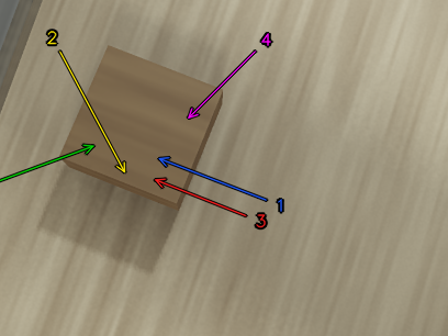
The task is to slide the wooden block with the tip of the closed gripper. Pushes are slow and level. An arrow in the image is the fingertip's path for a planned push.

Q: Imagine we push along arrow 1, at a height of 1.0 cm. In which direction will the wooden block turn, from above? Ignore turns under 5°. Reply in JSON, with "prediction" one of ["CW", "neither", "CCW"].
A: {"prediction": "CW"}

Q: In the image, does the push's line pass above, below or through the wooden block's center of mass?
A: Below it

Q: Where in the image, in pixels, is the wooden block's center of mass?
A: (144, 129)

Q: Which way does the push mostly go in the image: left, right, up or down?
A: left

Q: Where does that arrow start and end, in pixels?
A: From (266, 200) to (159, 158)
